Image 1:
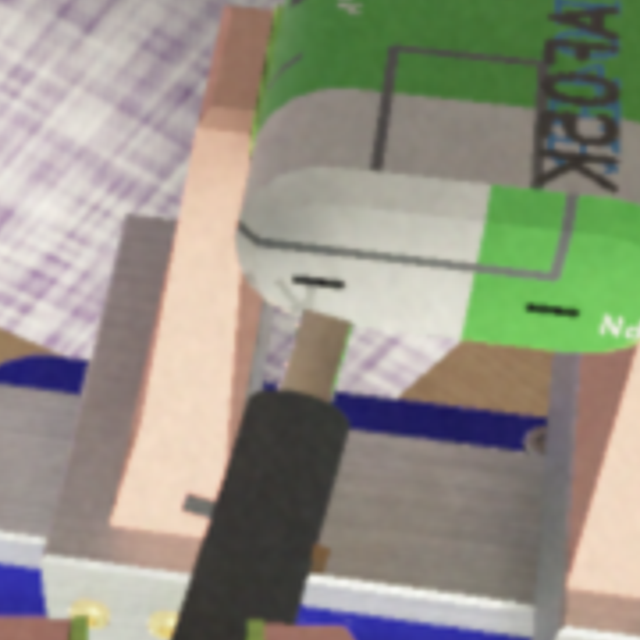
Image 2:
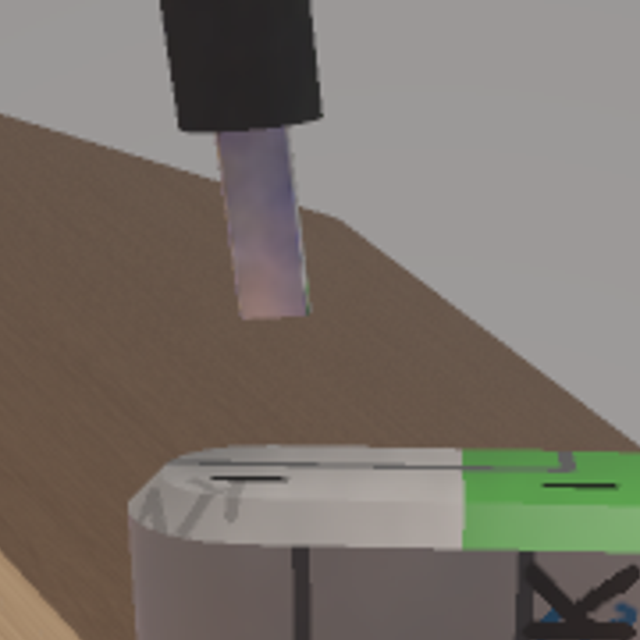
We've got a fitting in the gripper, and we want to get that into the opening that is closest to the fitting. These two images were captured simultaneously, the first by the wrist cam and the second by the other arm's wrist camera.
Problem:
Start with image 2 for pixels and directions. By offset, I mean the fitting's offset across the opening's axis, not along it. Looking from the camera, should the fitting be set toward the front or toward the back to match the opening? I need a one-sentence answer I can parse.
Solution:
It should be set toward the front.
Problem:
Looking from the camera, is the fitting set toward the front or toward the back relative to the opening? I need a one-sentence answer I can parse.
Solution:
It is set toward the back.
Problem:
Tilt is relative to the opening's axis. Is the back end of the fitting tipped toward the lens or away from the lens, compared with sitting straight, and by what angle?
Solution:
Toward the lens, 3°
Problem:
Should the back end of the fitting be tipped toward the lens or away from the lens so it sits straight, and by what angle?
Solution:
Away from the lens, 3°
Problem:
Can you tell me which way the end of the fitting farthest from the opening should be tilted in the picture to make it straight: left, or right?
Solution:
Right
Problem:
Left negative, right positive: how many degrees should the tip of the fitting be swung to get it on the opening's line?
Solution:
-6°
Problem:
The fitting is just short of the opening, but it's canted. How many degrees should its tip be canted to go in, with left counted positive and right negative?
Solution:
+6°
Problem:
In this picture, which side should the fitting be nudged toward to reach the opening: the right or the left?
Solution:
It should be nudged toward the left.
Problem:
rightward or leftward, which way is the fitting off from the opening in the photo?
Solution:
rightward
